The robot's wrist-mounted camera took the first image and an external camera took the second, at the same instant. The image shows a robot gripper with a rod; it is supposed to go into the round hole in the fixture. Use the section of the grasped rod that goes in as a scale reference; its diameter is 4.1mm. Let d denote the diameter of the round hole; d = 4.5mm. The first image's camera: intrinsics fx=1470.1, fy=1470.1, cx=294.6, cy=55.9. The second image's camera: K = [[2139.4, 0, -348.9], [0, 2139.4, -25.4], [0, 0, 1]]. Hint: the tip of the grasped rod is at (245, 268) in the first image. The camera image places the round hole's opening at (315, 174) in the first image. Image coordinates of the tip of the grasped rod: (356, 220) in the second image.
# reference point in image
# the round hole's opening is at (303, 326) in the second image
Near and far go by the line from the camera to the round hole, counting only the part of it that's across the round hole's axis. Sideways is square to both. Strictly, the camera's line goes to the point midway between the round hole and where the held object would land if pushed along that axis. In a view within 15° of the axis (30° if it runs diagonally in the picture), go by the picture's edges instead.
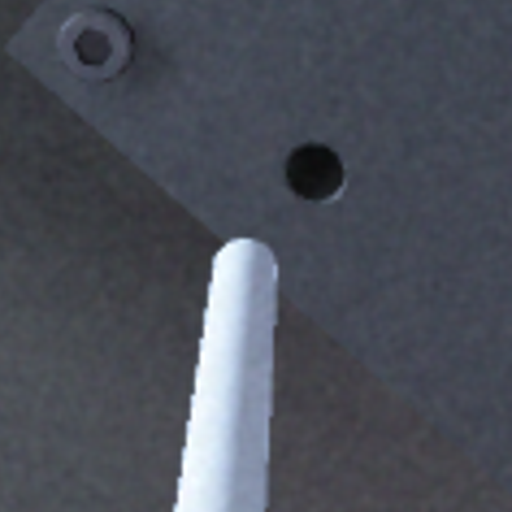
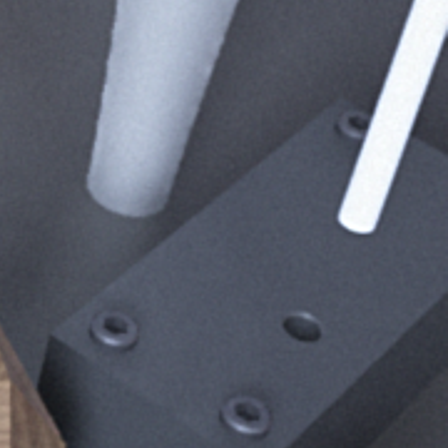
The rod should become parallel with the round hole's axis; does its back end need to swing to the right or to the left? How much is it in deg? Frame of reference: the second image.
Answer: Left, 1°
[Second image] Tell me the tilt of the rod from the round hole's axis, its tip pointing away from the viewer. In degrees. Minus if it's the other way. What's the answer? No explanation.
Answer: -8
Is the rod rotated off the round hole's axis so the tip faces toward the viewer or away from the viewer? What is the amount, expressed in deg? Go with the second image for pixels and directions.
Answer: Toward, 8°
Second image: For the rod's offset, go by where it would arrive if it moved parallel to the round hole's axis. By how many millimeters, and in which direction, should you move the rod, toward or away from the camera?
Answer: 1.6 mm away from the camera
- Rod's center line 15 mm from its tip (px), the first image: (235, 372)
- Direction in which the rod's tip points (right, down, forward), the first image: [0.01, -0.24, 0.97]
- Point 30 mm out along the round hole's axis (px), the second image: (365, 142)
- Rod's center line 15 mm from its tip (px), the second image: (395, 114)
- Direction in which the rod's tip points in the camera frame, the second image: [-0.13, 0.87, 0.48]
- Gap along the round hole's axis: 1.99 cm
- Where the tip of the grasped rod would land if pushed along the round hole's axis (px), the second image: (315, 340)
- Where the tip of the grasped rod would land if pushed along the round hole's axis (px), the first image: (286, 187)
